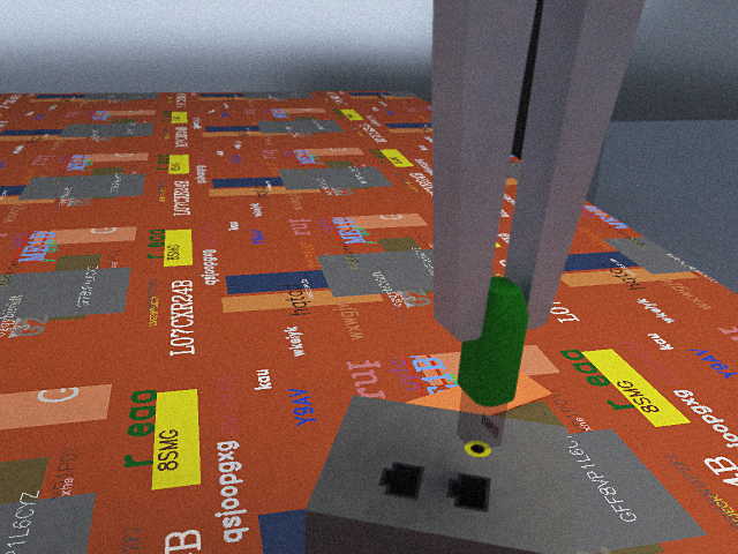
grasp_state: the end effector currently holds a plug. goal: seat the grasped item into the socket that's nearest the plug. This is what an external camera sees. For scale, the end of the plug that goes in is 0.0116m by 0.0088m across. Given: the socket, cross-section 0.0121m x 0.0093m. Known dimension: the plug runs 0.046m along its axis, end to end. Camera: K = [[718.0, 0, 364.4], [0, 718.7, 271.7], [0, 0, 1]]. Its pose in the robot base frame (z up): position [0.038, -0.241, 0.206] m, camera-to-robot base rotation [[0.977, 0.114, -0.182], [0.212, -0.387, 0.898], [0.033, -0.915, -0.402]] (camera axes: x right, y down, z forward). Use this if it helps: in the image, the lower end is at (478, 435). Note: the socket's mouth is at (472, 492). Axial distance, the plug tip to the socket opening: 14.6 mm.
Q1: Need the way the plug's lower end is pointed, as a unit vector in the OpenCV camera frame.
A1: [-0.05, 0.89, 0.44]

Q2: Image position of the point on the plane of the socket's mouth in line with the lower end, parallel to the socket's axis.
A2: (473, 478)

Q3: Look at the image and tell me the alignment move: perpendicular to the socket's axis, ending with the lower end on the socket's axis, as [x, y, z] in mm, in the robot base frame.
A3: [0.2, -5.6, 0.0]

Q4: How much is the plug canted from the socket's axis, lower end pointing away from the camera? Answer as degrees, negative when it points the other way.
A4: 2

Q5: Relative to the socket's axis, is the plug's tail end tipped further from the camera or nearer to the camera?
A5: nearer

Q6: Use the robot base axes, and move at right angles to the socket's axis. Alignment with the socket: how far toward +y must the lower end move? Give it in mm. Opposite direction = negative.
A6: -6

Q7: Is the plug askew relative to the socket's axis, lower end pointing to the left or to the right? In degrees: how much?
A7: 1 deg left

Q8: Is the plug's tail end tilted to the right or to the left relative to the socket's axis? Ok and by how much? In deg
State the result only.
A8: 1 deg right

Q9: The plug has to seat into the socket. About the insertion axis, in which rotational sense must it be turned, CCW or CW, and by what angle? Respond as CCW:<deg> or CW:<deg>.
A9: CW:37

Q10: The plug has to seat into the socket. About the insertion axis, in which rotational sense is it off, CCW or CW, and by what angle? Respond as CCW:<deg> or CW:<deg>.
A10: CCW:37

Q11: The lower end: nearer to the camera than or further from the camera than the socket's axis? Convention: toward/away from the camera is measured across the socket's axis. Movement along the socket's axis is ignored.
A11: further

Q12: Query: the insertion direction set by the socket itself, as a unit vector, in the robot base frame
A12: [0.00, 0.00, -1.00]

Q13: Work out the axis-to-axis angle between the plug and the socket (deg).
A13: 3
